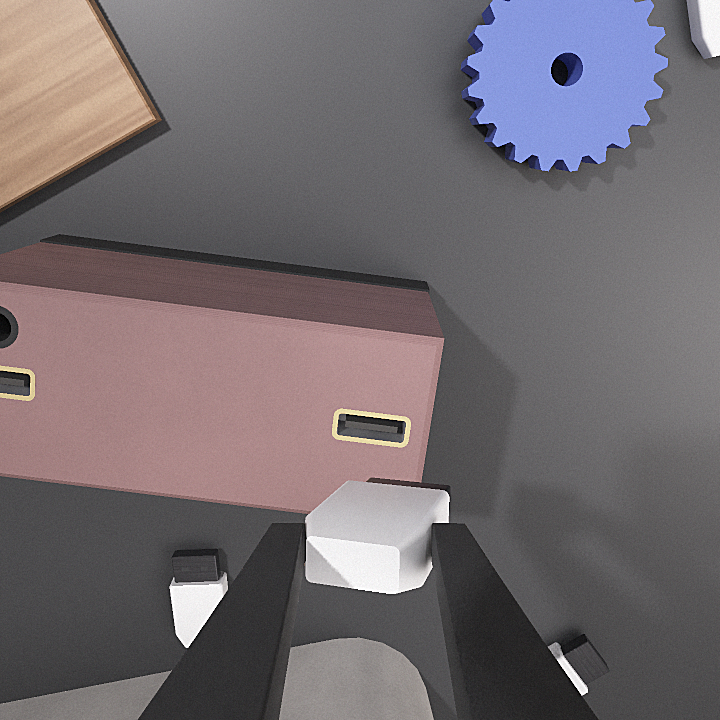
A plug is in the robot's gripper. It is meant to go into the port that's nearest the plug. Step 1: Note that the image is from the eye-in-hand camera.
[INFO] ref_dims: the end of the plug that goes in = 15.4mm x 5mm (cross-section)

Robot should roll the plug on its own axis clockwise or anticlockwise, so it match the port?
clockwise
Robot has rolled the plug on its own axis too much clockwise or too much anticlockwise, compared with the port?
anticlockwise
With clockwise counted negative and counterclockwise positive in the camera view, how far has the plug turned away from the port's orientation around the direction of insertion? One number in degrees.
+7°
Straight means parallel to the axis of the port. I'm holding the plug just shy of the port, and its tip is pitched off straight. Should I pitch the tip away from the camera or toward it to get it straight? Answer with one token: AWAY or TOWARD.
TOWARD
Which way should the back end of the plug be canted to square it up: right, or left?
It should be canted right.
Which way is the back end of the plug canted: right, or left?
It's canted left.
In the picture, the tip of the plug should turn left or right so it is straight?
left
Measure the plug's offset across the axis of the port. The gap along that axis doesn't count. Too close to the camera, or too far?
Too close.
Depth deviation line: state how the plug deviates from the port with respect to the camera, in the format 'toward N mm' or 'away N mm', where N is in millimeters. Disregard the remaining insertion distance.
toward 1.8 mm
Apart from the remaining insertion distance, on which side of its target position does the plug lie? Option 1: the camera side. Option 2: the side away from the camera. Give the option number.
1
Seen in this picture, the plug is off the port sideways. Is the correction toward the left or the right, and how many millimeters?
Toward the left, 7.2 mm
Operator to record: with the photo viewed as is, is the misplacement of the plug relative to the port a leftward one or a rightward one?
Rightward
